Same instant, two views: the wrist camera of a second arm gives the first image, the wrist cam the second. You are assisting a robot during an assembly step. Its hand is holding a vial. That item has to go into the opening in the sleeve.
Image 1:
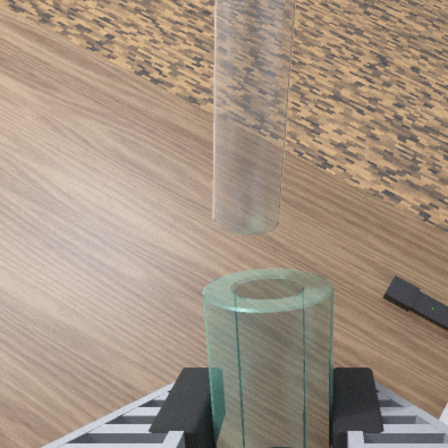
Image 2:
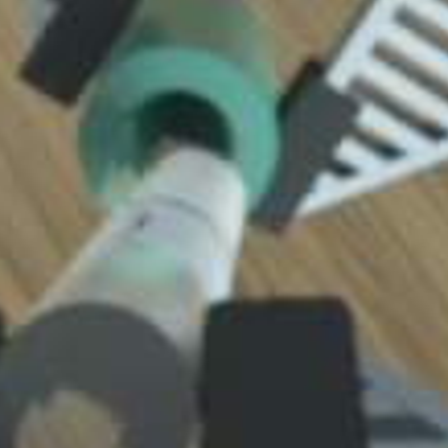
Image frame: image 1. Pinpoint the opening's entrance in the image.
(269, 286)
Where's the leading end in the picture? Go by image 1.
(246, 224)
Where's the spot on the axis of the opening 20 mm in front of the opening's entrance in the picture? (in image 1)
(265, 174)
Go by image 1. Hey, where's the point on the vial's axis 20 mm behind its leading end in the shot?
(251, 106)
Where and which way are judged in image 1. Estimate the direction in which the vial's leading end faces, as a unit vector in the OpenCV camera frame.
[-0.11, 0.90, 0.42]
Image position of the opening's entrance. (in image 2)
(176, 144)
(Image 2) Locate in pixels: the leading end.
(193, 201)
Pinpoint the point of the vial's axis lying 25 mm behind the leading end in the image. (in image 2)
(177, 232)
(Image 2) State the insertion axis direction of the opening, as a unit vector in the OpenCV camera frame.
[0.05, -0.14, 0.99]
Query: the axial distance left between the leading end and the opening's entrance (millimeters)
11
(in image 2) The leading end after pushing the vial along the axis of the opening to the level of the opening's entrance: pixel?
(197, 173)
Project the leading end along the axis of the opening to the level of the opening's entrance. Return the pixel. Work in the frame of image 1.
(249, 283)
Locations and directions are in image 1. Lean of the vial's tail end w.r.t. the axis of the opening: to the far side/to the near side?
near side
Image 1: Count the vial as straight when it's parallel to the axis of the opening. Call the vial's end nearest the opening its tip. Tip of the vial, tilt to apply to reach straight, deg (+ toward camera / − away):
9°
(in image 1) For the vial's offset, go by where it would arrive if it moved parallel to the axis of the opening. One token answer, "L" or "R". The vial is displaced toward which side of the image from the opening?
L
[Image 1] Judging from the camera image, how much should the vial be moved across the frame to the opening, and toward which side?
4 mm toward the right
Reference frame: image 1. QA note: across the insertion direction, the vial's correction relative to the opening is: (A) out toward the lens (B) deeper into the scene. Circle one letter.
A
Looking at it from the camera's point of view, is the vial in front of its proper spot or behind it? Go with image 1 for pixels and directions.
behind
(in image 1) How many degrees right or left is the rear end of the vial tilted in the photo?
5° right.
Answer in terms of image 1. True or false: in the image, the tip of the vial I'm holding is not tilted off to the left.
False
